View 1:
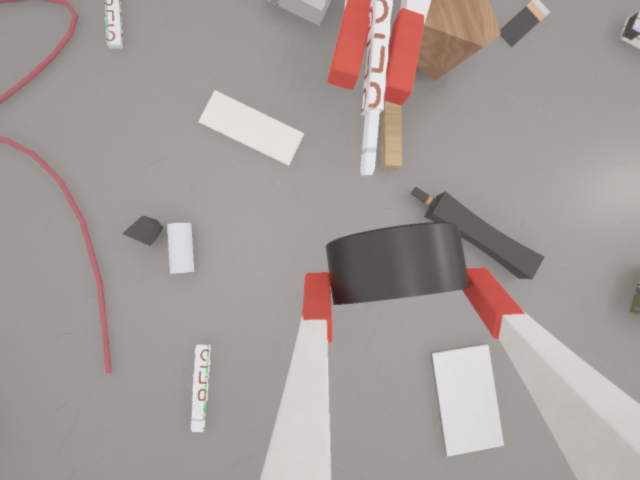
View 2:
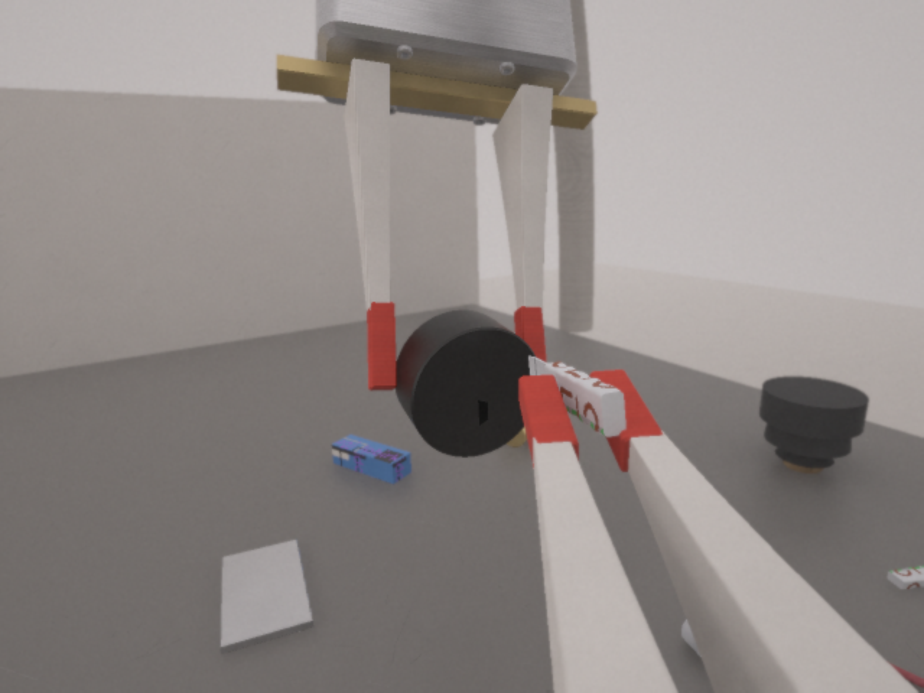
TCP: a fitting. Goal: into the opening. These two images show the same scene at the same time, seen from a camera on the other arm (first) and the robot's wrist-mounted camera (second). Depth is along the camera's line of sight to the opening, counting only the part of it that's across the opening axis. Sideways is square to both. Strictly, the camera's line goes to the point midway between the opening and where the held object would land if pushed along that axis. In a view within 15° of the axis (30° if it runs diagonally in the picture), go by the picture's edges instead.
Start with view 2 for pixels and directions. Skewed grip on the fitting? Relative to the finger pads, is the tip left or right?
Left

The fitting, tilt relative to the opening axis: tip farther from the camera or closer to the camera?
Farther

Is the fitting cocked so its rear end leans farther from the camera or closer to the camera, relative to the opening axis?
Closer
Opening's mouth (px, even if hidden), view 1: (381, 239)
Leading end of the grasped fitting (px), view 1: (366, 175)
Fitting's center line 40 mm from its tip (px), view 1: (378, 27)
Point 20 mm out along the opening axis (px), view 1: (372, 179)
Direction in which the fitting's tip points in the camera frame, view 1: [-0.08, 1.00, 0.05]
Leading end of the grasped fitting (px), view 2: (532, 367)
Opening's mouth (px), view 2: (483, 412)
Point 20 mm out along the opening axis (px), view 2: (513, 444)
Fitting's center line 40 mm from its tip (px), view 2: (595, 404)
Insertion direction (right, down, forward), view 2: [-0.36, -0.32, 0.88]
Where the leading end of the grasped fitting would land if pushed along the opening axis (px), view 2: (506, 347)
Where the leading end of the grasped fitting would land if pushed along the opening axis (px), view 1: (374, 231)

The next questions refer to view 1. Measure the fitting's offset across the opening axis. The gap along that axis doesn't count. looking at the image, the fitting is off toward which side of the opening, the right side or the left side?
the left side

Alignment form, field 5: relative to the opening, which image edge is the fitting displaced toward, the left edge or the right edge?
Left edge
